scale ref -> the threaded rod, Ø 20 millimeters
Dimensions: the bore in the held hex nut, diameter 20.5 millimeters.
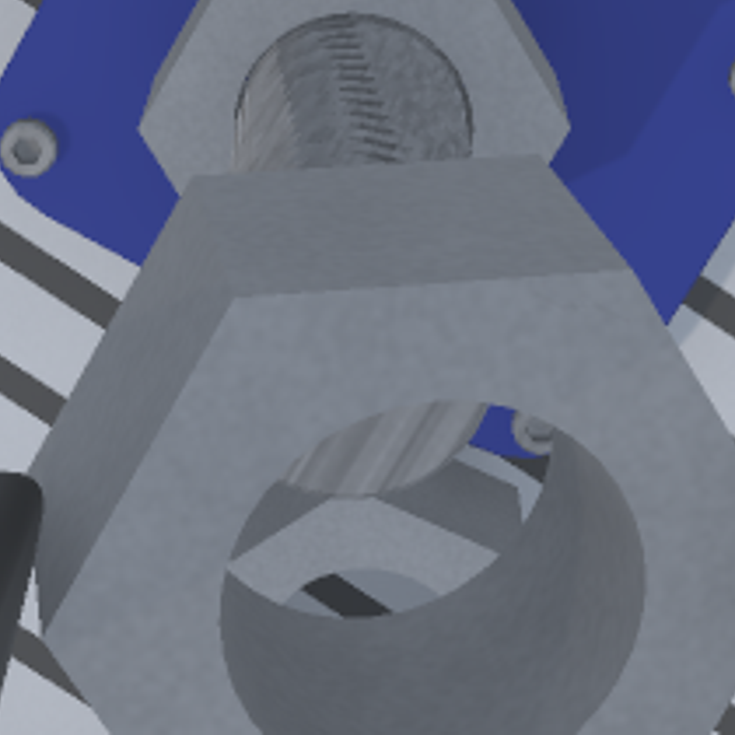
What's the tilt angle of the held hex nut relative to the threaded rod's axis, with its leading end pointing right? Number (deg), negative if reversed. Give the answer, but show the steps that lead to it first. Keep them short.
Leading end at (368,444)
10 mm back along its center line: (405,532)
If it were straight, that would be at (367,530)
The difference has a component of 37.7 px right
At about 20.06 px/mm, that's 37.7 / 20.06 = 1.9 mm
Its tail end leans asin(1.9 / 10) = 11° that way, so its leading end points left
=> -11
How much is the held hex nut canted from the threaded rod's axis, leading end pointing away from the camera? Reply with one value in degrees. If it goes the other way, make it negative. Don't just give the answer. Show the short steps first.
Leading end at (368,444)
10 mm back along its center line: (405,532)
If it were straight, that would be at (367,530)
The difference has a component of 2.8 px away from the camera
At about 18.53 px/mm, that's 2.8 / 18.53 = 0.2 mm
Its tail end leans asin(0.2 / 10) = 1° that way, so its leading end points toward the camera
=> -1
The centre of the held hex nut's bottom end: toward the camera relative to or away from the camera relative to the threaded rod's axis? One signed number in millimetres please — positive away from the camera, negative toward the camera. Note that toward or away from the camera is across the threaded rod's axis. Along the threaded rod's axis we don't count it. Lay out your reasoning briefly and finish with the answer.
Leading end at (368,444), threaded rod at (347,364)
Gap along the axis ≈ 23.4 mm
Pushed straight on, it lands at (368,288)
Its miss has a component of 76.8 px toward the camera
Scale that way ≈ 14.73 px/mm
Offset = 76.8 / 14.73 = 5.2 mm
=> -5.2
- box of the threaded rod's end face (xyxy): [208, 231, 487, 494]
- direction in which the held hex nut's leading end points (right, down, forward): [-0.15, -0.22, 0.97]
